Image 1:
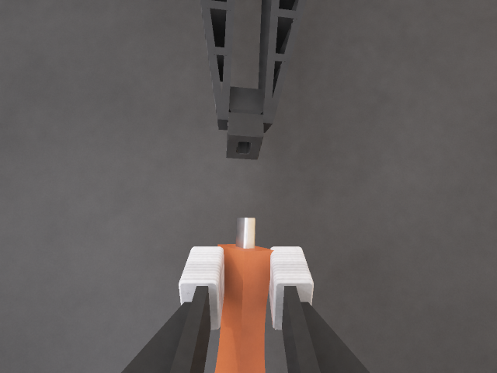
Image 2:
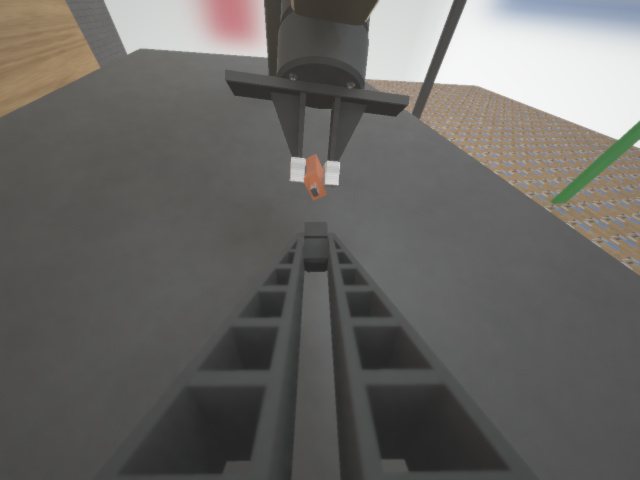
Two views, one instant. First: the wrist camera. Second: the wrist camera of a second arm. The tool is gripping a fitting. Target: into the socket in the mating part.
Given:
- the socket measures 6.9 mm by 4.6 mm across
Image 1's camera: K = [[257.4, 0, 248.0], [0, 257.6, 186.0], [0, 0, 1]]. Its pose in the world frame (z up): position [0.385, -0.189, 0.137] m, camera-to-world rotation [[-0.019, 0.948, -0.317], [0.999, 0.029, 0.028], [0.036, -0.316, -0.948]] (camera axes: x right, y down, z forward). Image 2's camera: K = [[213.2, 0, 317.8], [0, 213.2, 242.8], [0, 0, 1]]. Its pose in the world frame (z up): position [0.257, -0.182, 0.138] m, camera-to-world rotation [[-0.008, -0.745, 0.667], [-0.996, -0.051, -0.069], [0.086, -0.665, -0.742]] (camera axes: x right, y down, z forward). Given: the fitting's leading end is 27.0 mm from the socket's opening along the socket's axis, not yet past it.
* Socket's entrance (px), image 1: (243, 148)
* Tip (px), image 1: (246, 217)
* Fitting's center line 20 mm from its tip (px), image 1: (243, 286)
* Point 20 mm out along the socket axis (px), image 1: (243, 199)
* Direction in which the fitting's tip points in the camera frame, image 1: [0.04, -0.99, 0.12]
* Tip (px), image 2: (314, 192)
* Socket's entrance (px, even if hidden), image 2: (315, 229)
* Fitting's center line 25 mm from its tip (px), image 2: (314, 178)
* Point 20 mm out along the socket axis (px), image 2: (315, 202)
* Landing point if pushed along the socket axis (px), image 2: (314, 226)
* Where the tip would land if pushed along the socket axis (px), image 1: (246, 144)
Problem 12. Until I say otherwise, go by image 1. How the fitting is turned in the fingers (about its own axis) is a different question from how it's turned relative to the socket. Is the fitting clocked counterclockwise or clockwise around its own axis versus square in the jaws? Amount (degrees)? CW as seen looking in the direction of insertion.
31 degrees clockwise
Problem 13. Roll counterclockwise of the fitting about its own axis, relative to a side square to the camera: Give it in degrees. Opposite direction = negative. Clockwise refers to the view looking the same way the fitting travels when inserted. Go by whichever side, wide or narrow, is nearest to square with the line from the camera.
-31
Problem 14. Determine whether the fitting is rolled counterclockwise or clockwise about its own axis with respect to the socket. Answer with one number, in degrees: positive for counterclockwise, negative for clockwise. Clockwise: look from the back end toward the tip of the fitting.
-25
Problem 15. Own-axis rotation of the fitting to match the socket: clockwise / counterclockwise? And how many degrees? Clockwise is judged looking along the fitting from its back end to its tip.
25 degrees counterclockwise
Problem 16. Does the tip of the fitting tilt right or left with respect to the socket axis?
Right
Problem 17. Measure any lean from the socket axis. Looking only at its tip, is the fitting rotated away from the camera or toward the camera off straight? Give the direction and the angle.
Toward the camera, 21°
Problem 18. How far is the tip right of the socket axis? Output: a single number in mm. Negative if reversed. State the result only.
+1
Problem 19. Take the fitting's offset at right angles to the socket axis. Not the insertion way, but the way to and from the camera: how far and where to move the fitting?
2 mm farther from the camera
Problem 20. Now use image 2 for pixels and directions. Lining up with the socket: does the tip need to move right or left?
Right
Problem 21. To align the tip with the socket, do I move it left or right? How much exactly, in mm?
1 mm right
